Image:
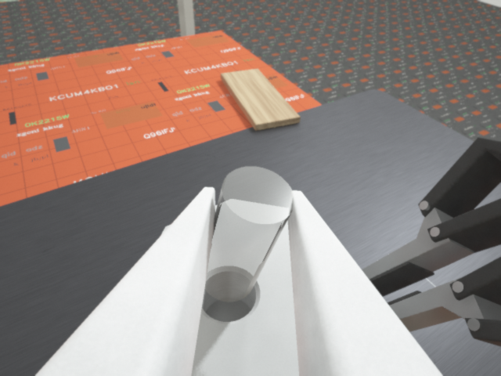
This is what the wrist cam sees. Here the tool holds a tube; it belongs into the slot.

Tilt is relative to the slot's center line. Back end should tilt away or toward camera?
away
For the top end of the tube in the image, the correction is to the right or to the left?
left
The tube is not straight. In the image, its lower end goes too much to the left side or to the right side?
left
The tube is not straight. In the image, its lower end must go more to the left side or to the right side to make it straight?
right
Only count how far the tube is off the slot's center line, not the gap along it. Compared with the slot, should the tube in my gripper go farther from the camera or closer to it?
It should go closer to the camera.
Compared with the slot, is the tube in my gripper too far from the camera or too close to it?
It's too far from the camera.
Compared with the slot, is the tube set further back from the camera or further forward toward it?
Further back
